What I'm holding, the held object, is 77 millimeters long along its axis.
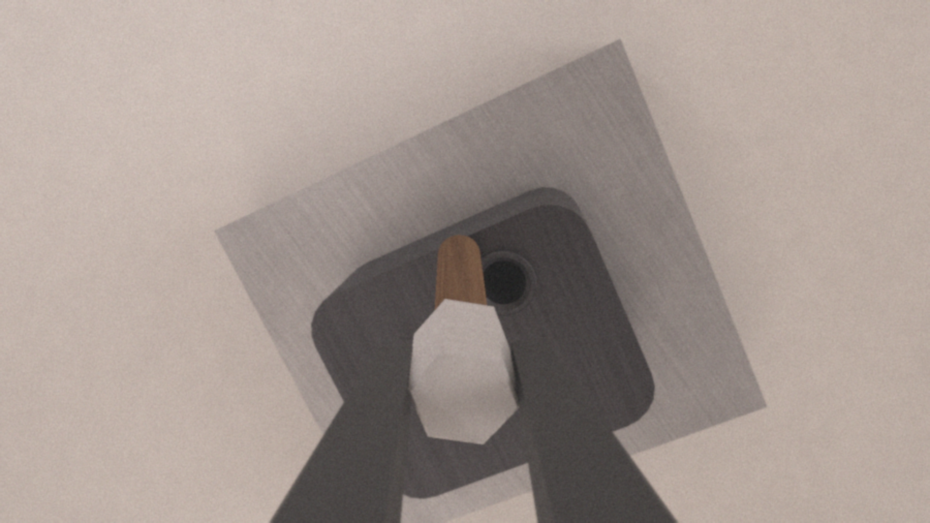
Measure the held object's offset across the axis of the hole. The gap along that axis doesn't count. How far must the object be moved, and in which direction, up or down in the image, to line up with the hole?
8.4 mm down

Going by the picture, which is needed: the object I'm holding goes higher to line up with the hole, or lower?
lower

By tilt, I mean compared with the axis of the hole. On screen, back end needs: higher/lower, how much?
Higher, 5°

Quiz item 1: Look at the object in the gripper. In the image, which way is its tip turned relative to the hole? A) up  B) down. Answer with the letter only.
A

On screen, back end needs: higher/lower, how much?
Higher, 5°

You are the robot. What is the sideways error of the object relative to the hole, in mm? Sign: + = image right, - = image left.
-12.0 mm

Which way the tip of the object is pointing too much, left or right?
It points too much to the left.

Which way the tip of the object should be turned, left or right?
It should be turned to the right.
